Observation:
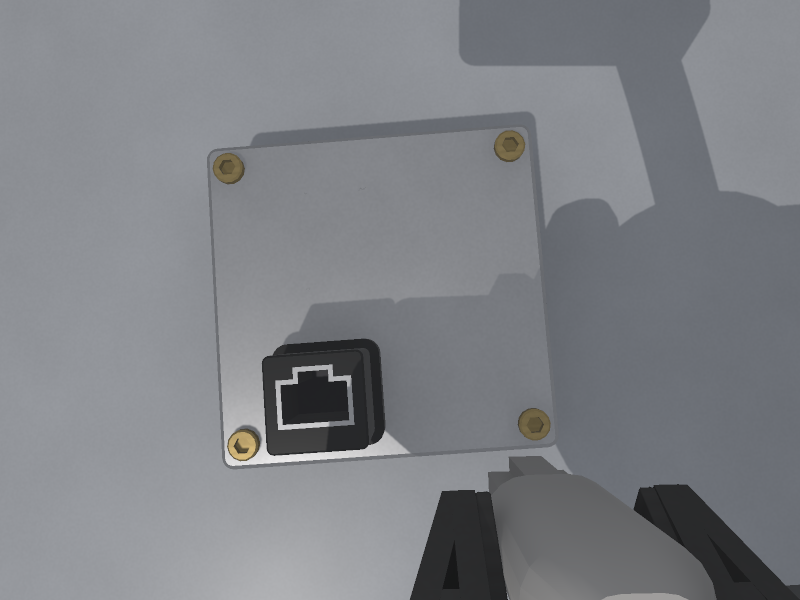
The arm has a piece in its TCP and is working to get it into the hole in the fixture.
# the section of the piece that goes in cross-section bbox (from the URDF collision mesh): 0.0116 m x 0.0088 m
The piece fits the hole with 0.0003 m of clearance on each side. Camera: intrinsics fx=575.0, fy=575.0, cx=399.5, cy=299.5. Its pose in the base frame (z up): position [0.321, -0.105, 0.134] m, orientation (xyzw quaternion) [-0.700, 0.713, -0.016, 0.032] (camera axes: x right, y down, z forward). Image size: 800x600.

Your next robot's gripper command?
Roll the piece 2° counterclockwise, as seen from its back end. Move the piece 35.5 mm left and 12.0 mm up in the image. Then slide it straight in.
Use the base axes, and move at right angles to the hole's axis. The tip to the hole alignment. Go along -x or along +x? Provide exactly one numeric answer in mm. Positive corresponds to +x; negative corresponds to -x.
12.6
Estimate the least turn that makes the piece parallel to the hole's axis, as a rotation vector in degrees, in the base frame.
[0, -1, 0]
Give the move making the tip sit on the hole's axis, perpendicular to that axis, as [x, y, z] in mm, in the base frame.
[12.6, 35.3, 0.0]
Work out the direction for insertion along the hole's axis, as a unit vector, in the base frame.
[0.00, 0.00, -1.00]
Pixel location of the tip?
[526, 492]
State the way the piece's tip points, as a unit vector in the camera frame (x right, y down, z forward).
[0.02, 0.08, 1.00]
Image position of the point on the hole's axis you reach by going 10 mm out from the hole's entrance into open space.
[304, 409]
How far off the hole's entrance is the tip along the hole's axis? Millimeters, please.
Can't tell exactly from nearly end-on: about 10 to 22 mm. A side view would settle it.
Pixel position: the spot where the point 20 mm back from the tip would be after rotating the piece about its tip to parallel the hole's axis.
[559, 536]
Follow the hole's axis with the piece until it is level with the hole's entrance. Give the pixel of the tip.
[510, 470]
